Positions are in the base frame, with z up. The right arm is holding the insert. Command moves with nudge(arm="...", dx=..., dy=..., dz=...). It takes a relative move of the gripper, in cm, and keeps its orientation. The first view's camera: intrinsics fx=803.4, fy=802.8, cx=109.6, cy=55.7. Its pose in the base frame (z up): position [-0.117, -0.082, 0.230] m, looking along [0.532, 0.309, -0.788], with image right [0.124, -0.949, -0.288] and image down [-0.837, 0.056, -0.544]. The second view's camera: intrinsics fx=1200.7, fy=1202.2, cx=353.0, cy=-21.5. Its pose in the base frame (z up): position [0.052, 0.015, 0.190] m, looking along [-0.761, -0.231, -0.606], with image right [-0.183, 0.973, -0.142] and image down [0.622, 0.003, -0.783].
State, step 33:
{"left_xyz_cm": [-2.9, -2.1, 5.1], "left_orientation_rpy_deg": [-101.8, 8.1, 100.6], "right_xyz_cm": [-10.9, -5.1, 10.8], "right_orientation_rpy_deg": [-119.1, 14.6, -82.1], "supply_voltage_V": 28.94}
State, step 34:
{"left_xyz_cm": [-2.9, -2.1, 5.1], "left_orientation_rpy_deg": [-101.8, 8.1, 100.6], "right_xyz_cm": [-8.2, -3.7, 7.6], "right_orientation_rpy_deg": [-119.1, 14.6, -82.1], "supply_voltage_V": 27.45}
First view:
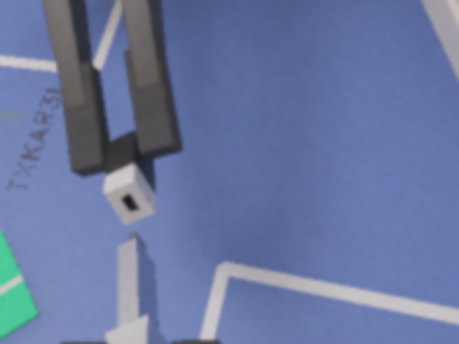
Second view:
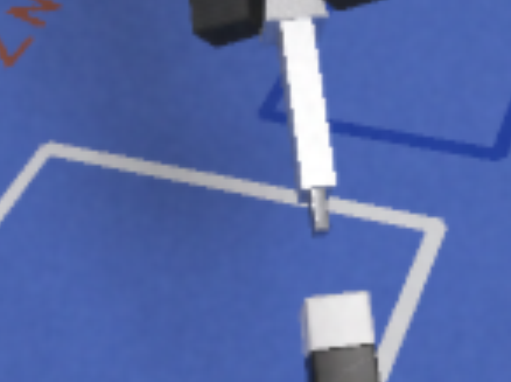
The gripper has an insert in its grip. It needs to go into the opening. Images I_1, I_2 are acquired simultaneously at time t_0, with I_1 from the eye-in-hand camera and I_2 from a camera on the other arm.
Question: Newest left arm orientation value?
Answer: [-101.8, 8.1, 100.6]
